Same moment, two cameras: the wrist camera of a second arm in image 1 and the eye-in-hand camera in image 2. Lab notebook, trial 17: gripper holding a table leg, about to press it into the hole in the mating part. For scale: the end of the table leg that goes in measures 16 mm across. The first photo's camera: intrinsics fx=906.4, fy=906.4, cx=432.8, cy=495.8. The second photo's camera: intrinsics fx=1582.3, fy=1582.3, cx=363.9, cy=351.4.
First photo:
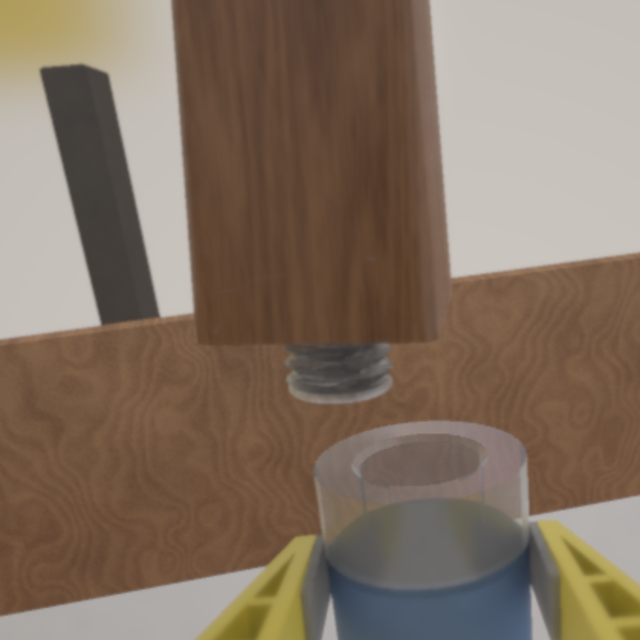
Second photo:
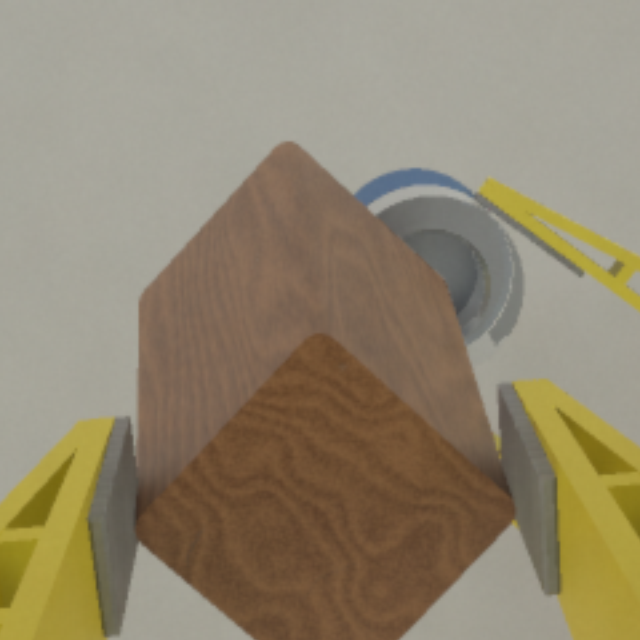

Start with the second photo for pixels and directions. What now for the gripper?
Swing the table leg's back end 3 degrees toward the bottom of the picture, pivoting on its leading end. Move the table leg 21.2 mm to the right and 1.8 mm toward the bottom of the picture. Then guide it straight in.
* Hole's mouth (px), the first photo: [419, 458]
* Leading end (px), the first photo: [340, 388]
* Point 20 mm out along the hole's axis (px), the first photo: [407, 310]
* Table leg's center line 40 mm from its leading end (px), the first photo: [318, 96]
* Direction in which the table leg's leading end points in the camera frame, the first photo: [0.03, 0.91, 0.40]
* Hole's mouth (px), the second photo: [431, 288]
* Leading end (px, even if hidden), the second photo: [292, 284]
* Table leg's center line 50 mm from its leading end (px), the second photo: [301, 348]
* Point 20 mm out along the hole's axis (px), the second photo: [445, 316]
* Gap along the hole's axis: 4.9 mm
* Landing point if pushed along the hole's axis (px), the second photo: [292, 278]
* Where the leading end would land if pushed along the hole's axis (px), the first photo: [344, 418]
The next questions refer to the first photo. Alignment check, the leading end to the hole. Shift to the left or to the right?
Right
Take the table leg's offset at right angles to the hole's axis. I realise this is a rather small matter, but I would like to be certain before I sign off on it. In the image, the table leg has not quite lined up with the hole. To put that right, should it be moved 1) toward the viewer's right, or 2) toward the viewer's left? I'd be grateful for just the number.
1
